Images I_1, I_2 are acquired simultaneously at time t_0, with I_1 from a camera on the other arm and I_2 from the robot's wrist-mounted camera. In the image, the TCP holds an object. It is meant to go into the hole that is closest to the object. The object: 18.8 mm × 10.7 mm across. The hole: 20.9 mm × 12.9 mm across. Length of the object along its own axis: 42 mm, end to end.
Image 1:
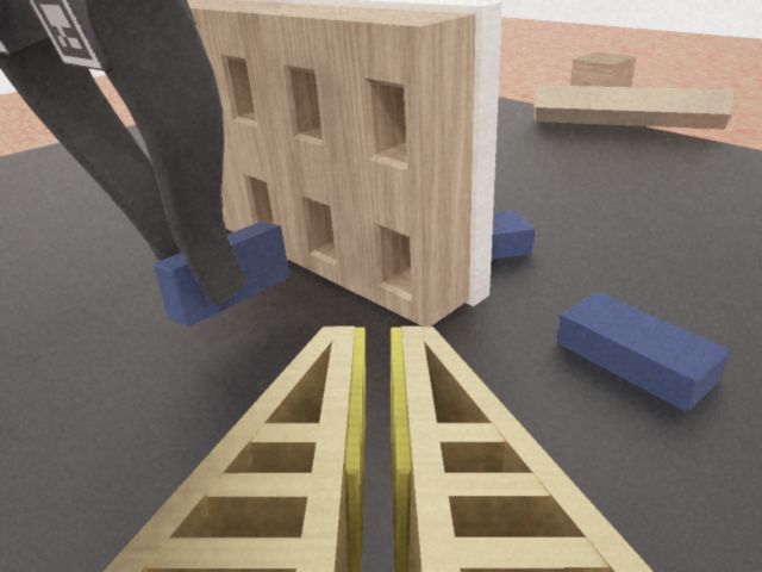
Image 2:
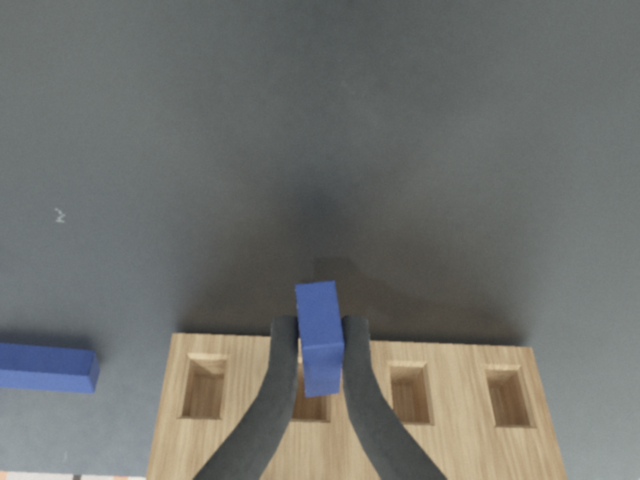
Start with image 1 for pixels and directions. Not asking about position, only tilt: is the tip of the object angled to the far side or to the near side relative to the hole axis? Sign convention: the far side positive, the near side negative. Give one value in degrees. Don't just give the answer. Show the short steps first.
If it were straight, the object would be seen about 61° from end-on
It's seen about 55° from end-on
Its back end leans 61 - 55 = 6° to the near side, so its tip points to the far side
Final answer: 6
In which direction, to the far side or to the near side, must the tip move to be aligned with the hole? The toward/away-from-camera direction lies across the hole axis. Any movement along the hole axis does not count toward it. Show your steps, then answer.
Image 1: tip at (276, 248), hole at (319, 231)
Image 2: tip at (319, 367), hole at (308, 388)
Let g be the gap along the axis, d the offset away from image 1's camera, and s the offset downward in image 1
s ≈ -0.8 mm
In image 1 it looks 16.0 mm out along the axis: 0.84 g + 0.54 d = 16.0
In image 2 it looks 2.0 mm across the axis (right is positive): 0.75 d - 0.66 s = 2.0
Solving: g = 17.8 mm, d = 2.0 mm
Final answer: near side
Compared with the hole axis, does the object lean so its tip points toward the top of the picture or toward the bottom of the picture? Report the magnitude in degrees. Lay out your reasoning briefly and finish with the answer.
Tip at (276, 248)
30 mm back along its center line: (203, 281)
If it were straight, that would be at (199, 284)
The difference has a component of 1.3 px toward the top of the picture
At about 3.23 px/mm, that's 1.3 / 3.23 = 0.4 mm
Its back end leans asin(0.4 / 30) = 1° that way, so its tip points toward the bottom of the picture
Final answer: 1 degree down
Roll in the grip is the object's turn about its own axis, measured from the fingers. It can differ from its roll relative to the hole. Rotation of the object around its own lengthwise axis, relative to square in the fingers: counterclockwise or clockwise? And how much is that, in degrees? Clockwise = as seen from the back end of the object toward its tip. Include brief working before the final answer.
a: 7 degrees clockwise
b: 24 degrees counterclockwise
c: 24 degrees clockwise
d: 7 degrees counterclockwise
Across its tip, its midline runs from (271, 224) to (280, 272)
Square in the fingers, that would run from (273, 224) to (278, 271)
So it's rolled about 7° counterclockwise
Final answer: d
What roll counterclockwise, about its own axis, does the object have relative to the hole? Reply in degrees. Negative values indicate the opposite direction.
7
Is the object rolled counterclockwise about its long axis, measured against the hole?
yes
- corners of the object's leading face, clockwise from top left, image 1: (262, 222), (281, 226), (289, 274), (271, 269)
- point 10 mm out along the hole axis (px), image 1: (297, 241)
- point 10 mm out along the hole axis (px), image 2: (310, 377)
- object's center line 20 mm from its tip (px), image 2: (318, 344)
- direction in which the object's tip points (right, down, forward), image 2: [0.00, 0.55, 0.84]
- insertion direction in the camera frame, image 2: [-0.09, 0.60, 0.79]
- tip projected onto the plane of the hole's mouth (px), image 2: (314, 387)
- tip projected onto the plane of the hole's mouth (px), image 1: (315, 230)
